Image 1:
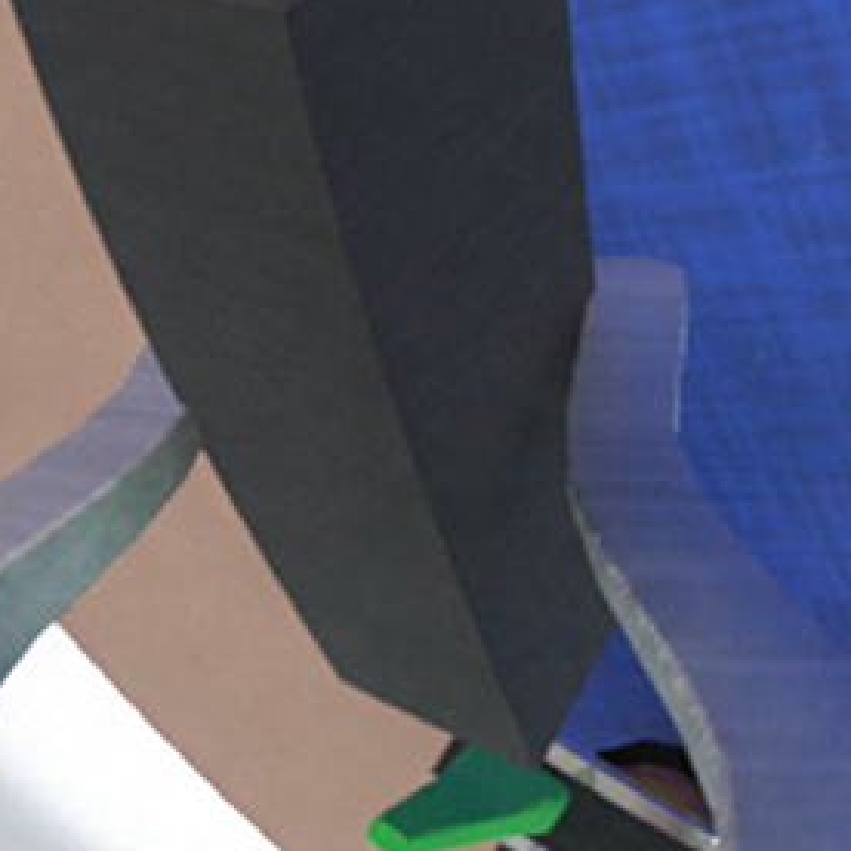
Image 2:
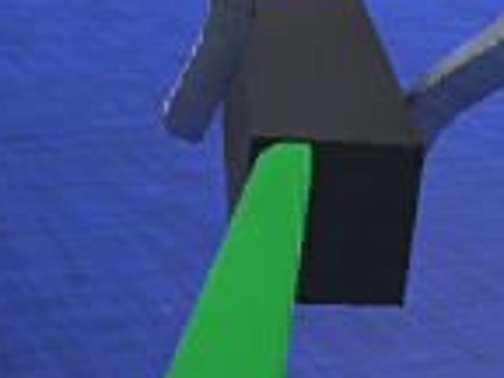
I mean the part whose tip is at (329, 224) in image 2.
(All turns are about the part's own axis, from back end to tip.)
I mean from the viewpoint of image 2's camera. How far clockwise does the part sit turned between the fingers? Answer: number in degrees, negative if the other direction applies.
-20
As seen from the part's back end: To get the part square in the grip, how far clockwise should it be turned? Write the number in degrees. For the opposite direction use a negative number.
-20
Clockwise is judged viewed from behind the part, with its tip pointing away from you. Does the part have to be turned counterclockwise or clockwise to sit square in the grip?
counterclockwise
